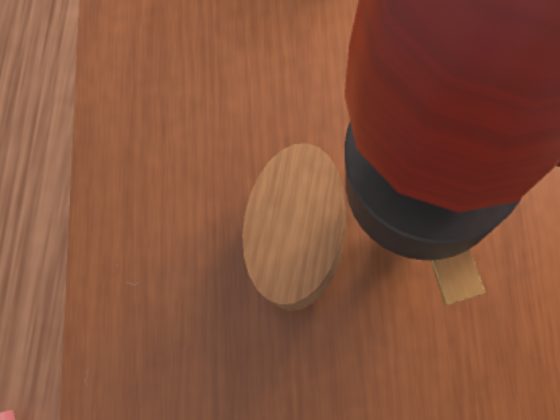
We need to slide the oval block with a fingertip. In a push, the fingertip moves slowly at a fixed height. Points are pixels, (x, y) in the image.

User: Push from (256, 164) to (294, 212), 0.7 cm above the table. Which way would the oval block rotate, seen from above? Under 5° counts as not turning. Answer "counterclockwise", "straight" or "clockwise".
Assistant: clockwise
